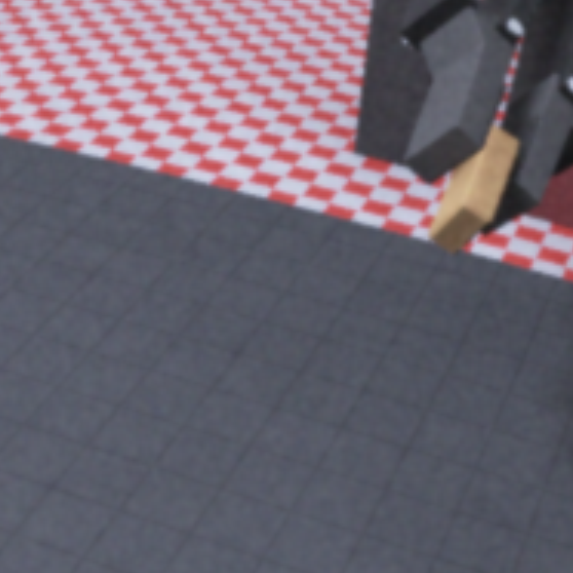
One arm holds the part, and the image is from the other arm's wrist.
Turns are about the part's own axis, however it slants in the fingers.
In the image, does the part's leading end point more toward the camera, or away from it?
toward

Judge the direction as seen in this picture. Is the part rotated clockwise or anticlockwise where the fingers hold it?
anticlockwise
